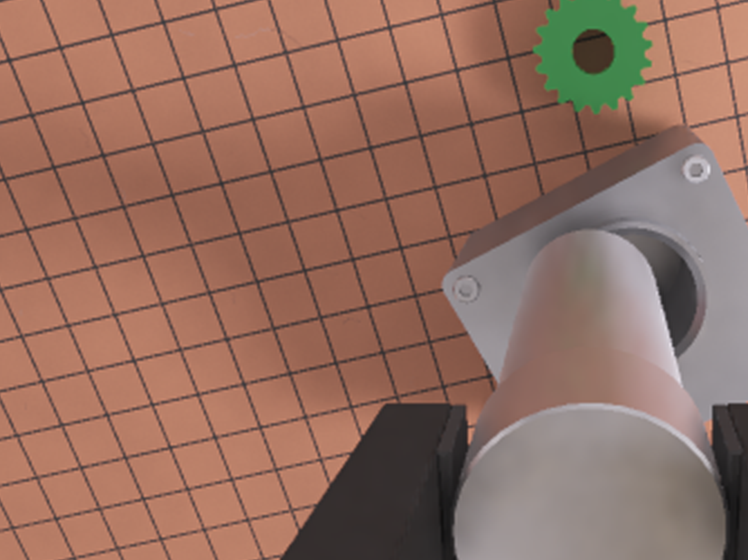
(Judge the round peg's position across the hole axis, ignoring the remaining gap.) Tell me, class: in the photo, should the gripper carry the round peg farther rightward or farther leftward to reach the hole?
It should carry it farther rightward.
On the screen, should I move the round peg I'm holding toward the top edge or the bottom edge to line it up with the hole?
bottom
